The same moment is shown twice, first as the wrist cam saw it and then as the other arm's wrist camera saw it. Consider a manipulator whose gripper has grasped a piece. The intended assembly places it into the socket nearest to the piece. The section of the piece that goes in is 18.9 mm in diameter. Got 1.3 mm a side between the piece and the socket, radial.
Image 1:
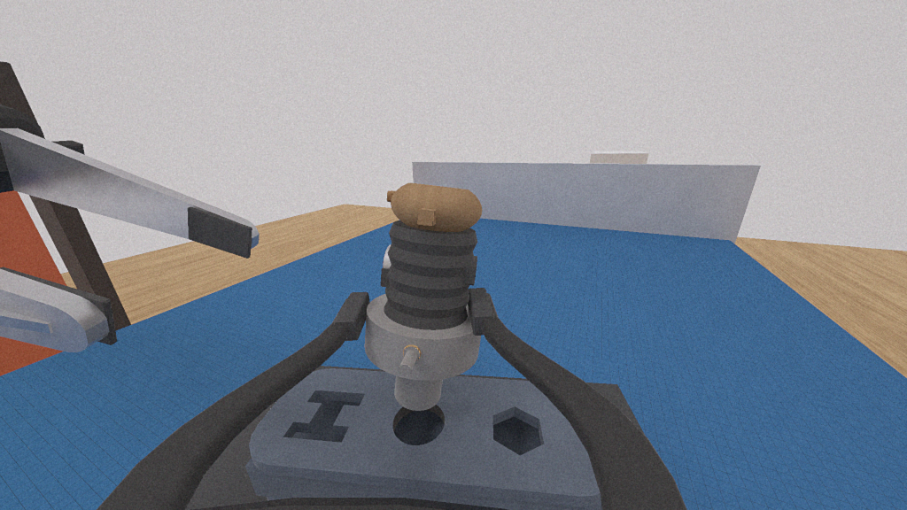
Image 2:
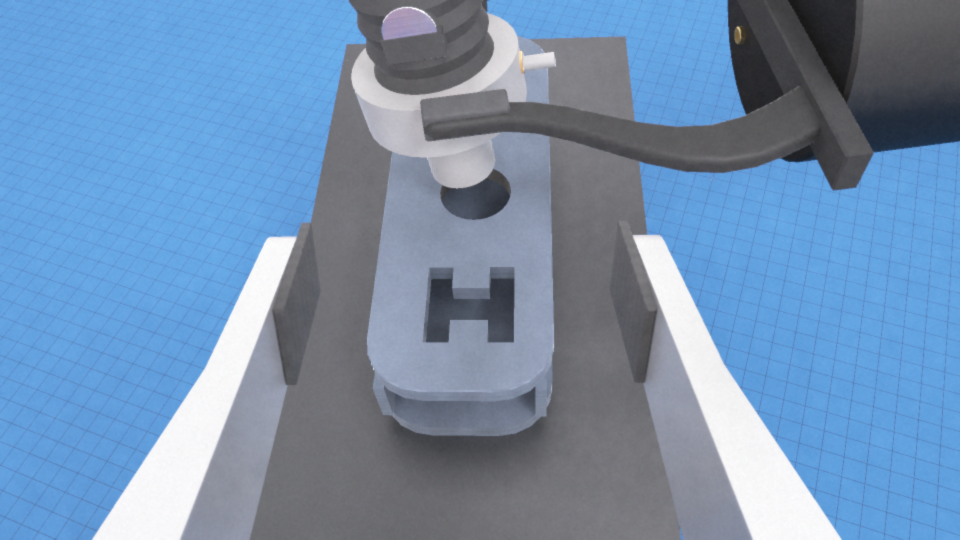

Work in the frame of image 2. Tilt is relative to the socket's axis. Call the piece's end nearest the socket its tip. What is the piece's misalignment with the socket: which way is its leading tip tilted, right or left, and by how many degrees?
Right, 7 degrees
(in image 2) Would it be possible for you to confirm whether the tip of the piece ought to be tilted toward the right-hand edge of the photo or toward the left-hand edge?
It ought to be tilted toward the left-hand edge.
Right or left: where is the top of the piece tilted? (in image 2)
left
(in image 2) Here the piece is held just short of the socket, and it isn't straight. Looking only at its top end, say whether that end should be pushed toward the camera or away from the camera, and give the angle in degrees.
Toward the camera, 8°
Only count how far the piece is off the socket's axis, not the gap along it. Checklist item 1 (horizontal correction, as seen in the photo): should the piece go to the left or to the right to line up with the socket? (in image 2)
Right
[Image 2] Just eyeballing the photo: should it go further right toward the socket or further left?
It should go further right.
